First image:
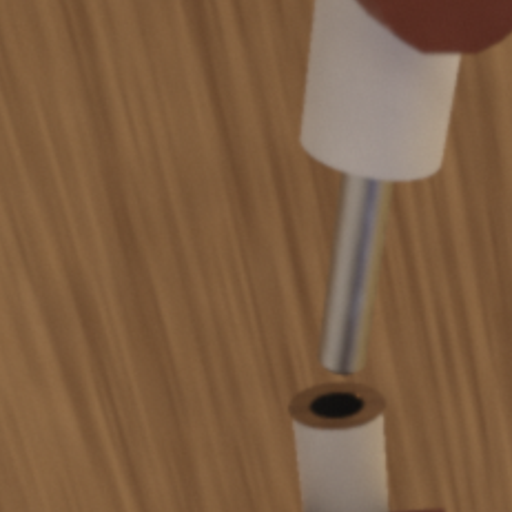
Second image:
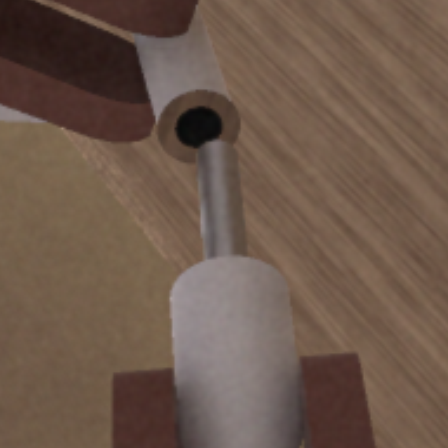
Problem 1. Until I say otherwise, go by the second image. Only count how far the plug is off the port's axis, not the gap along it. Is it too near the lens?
No

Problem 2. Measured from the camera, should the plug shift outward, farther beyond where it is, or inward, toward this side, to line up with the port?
Inward

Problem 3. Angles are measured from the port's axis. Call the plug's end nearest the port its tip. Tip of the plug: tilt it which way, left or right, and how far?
8.6° to the left

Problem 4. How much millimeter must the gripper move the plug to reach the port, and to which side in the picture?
1 mm to the left

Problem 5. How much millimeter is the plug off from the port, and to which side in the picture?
1 mm to the right

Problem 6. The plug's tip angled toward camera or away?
toward
